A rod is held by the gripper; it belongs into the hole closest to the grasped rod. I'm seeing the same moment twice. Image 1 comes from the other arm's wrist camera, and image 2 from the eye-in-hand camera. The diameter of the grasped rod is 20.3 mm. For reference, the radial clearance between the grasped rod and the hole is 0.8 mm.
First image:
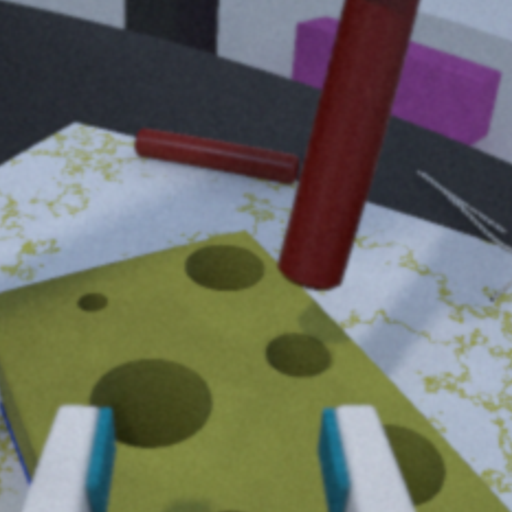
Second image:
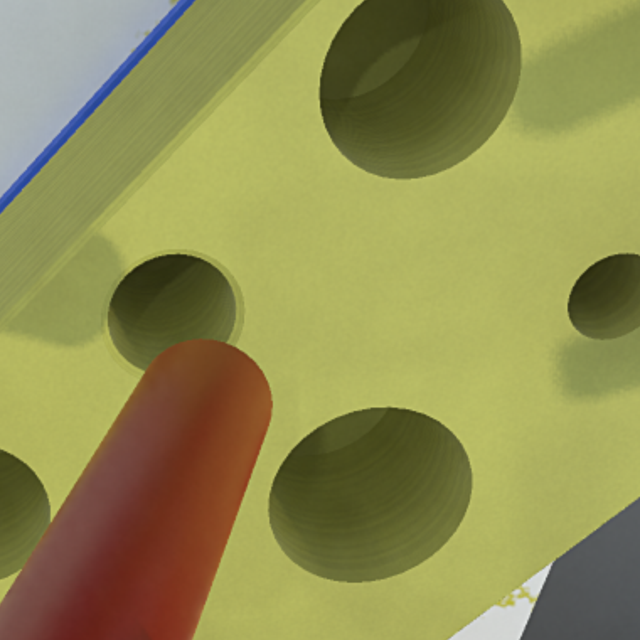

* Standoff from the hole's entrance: 30.5 mm
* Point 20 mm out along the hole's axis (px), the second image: (186, 367)
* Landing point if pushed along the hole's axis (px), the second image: (182, 321)
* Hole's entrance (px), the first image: (298, 351)
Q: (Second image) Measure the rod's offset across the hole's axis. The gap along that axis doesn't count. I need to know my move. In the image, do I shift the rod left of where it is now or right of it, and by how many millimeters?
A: Left of it, 1.5 mm
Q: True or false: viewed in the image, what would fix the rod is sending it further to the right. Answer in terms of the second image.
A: False
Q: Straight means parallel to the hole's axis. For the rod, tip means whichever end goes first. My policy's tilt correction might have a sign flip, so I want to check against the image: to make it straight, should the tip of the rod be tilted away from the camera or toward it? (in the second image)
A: The tip should be tilted toward the camera.
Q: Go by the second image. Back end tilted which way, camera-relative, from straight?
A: Toward the camera.
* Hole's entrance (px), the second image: (172, 318)
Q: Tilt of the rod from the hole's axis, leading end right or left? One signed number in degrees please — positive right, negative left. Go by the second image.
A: 15
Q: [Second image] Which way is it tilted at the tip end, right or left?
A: right
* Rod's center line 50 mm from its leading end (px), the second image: (135, 546)
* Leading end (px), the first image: (307, 279)
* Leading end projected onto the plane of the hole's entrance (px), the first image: (296, 354)
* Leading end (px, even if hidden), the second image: (206, 399)
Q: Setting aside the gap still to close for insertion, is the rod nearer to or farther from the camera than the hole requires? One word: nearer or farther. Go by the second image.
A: farther
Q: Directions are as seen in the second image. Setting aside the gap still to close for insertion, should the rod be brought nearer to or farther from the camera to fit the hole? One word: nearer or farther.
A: nearer
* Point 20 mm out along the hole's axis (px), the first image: (306, 304)
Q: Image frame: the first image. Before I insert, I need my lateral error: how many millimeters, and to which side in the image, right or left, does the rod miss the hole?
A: 0.7 mm, left
